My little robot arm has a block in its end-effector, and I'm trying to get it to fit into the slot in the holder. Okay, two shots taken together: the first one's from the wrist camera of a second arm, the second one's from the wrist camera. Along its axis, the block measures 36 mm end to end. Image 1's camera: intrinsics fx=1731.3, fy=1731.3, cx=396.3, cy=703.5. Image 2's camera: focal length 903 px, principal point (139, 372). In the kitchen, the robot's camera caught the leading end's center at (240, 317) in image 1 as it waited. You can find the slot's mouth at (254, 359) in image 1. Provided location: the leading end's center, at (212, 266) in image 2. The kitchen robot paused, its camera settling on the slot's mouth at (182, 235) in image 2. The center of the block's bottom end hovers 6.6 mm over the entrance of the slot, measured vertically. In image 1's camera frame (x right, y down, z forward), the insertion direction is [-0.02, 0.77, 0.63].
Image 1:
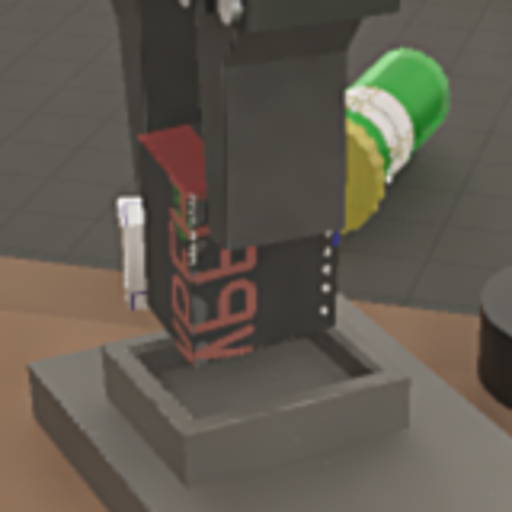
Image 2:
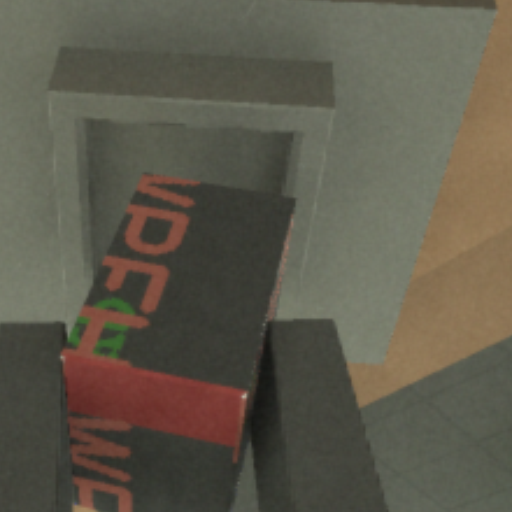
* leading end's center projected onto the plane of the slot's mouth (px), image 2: (214, 236)
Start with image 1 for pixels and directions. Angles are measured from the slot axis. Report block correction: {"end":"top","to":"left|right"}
{"end":"top","to":"left"}
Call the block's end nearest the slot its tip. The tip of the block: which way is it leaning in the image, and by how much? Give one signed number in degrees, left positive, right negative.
2°
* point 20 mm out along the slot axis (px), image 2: (172, 333)
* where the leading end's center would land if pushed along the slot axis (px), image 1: (241, 348)
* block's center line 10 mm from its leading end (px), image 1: (240, 272)
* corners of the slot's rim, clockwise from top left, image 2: (83, 124), (294, 138), (264, 326), (93, 313)
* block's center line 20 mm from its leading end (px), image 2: (180, 363)
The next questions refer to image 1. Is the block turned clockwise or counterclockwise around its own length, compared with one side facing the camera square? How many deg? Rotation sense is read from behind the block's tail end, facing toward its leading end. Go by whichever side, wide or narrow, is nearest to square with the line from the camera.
26 degrees counterclockwise
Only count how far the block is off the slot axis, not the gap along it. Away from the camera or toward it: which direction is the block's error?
Away from the camera.
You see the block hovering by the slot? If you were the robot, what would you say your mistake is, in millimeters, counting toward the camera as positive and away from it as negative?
-4.2 mm
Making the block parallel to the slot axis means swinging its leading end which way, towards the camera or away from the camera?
towards
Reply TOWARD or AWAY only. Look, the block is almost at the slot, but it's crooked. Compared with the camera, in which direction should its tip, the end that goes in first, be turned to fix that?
TOWARD
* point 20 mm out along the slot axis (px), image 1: (251, 260)
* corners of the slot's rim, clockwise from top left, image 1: (133, 348), (306, 308), (376, 369), (196, 416)
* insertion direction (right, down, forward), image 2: [0.10, -0.76, 0.64]
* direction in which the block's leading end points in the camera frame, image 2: [0.26, -0.71, 0.65]
